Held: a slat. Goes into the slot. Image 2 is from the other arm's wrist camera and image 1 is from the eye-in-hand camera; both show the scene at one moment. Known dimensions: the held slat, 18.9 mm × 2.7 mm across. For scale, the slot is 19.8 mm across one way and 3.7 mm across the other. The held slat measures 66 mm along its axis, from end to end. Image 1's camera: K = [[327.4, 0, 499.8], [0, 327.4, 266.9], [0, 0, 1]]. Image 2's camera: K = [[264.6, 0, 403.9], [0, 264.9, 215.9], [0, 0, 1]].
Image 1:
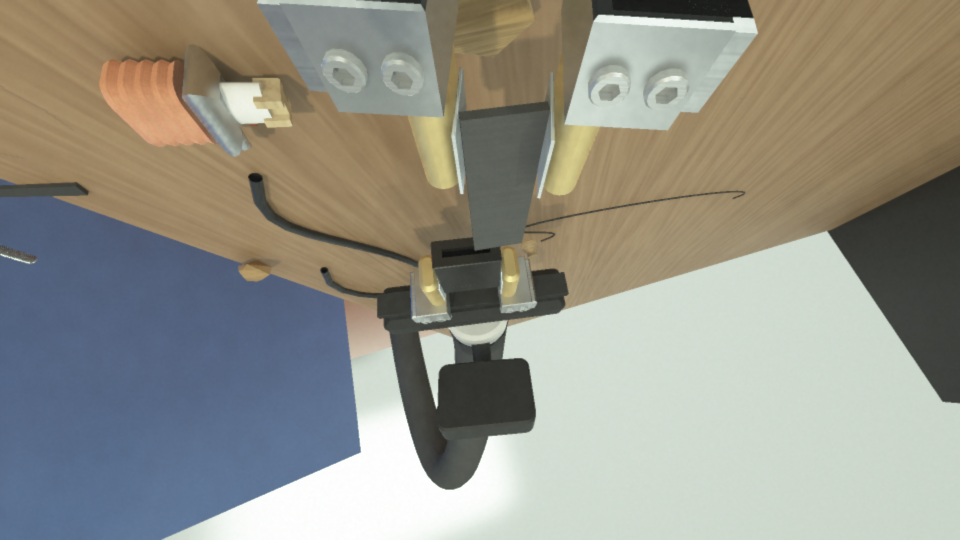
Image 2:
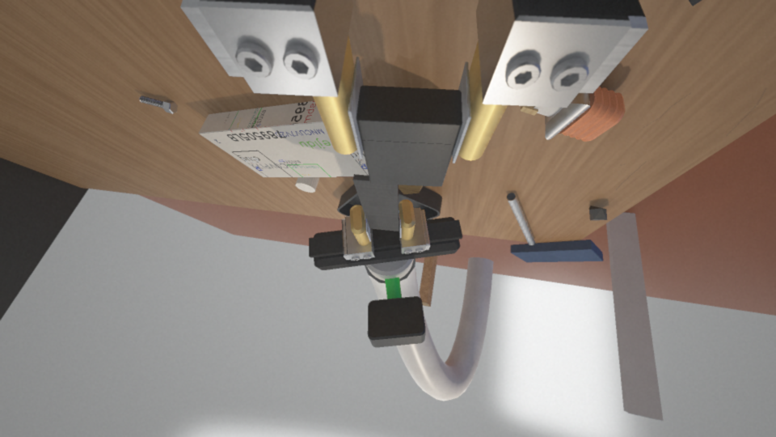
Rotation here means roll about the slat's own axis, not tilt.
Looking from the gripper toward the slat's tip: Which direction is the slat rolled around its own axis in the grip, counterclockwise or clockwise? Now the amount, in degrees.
Counterclockwise, 13°
